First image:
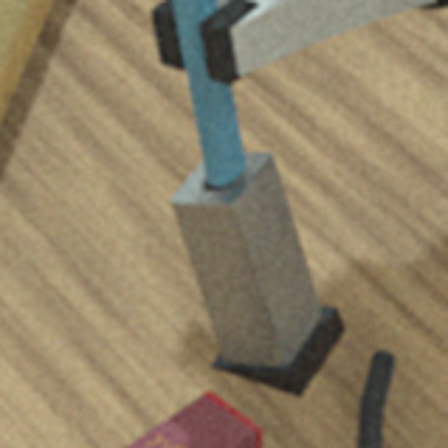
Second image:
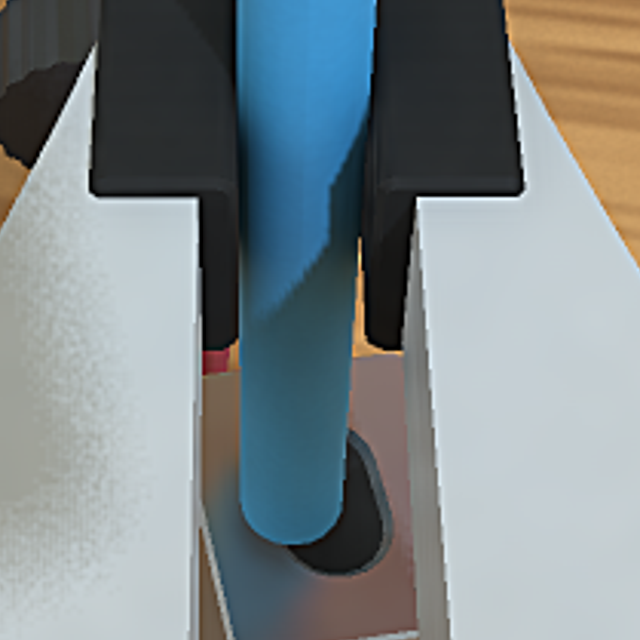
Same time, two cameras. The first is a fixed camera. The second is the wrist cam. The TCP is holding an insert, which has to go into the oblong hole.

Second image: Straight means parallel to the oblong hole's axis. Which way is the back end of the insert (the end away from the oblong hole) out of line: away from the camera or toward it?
Toward it

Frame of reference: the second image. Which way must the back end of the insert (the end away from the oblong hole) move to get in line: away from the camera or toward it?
Away from the camera

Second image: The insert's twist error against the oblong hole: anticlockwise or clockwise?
The twist error is clockwise.

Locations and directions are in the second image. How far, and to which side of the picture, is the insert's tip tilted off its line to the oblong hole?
6.4° to the right

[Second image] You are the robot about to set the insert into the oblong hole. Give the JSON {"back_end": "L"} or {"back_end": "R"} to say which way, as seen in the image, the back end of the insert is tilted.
{"back_end": "L"}
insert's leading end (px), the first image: (226, 172)
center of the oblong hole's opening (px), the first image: (221, 176)
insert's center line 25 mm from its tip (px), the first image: (212, 93)
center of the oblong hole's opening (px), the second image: (326, 495)
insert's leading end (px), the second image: (291, 471)
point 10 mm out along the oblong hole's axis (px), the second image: (346, 424)
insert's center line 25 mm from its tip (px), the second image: (296, 286)
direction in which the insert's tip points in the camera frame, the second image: [0.00, 0.66, 0.75]
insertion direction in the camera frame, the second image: [-0.12, 0.69, 0.72]
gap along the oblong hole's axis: 2.2 mm
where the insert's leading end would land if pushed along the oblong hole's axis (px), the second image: (287, 486)
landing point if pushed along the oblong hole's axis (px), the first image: (228, 179)
